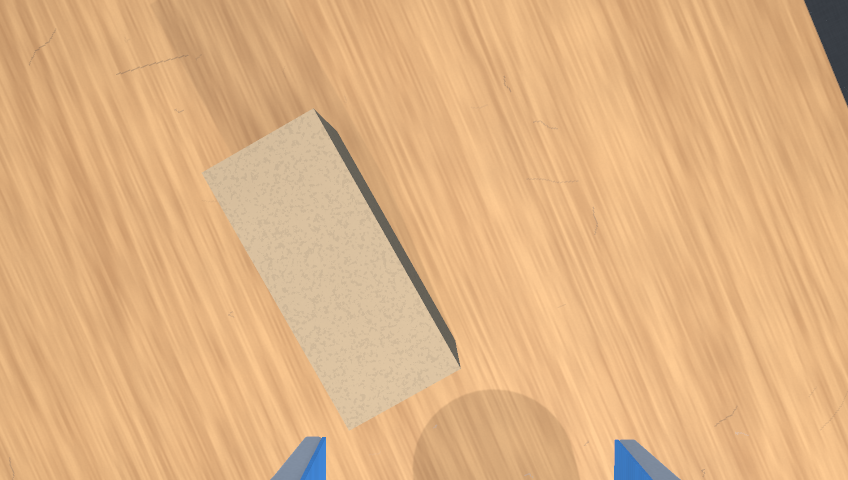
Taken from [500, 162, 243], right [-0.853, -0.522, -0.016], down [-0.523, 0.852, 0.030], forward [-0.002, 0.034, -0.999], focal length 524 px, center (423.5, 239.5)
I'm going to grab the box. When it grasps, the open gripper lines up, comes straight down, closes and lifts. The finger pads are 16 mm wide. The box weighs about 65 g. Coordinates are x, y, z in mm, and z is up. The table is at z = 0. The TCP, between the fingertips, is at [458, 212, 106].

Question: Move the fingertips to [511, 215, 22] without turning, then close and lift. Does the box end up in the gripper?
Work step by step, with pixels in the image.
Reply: Open fingertips: [255, 316] and [433, 317]
Their height above the table: 22 mm
Way in: a finger hits the box at [436, 324].
Answer: No
